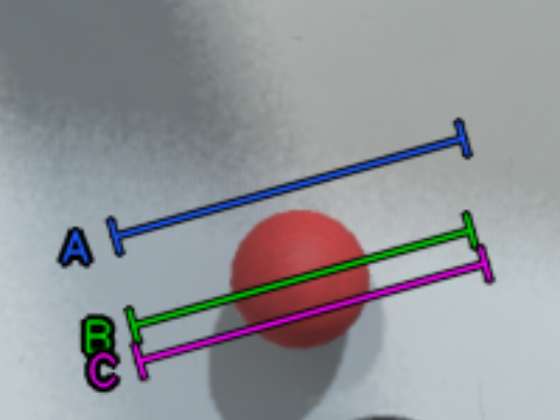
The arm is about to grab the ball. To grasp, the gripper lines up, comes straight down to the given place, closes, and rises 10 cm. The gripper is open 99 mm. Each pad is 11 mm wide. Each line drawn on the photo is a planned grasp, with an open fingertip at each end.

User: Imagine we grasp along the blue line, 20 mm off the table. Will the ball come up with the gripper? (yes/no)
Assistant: no
